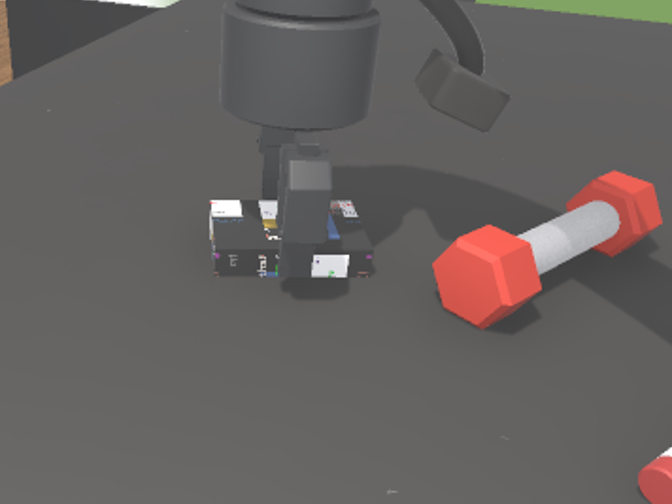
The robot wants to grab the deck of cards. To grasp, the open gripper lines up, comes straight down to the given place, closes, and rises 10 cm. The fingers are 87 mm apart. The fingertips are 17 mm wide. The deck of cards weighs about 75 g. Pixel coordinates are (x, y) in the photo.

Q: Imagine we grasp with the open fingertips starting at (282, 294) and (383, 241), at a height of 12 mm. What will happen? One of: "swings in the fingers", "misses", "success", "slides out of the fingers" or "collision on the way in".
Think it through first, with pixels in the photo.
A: Way in: clear.
The fingers overlap it by 5 mm from their tips.
They meet a corner or a slope.
That's too steep for friction to hold.
Answer: slides out of the fingers
